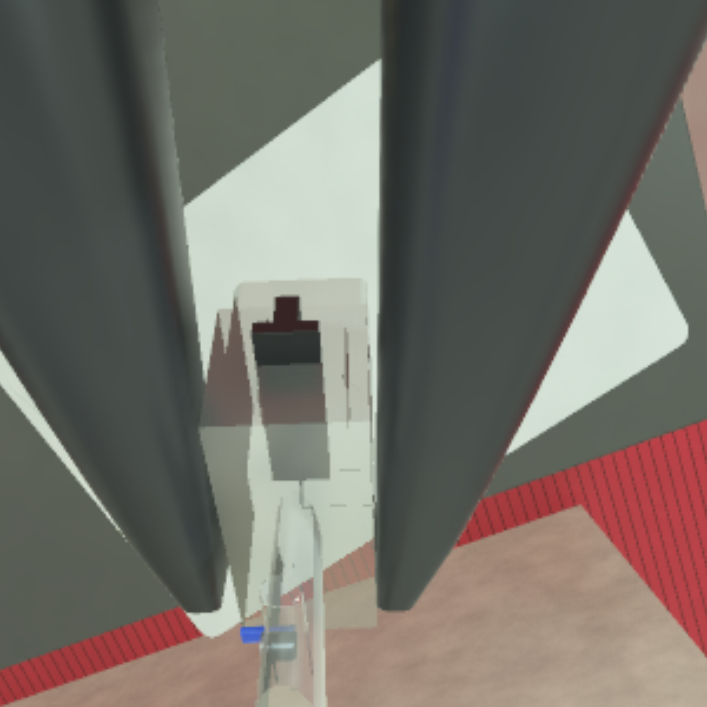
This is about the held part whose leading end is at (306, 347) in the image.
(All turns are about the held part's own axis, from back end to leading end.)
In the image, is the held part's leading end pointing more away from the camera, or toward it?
Away
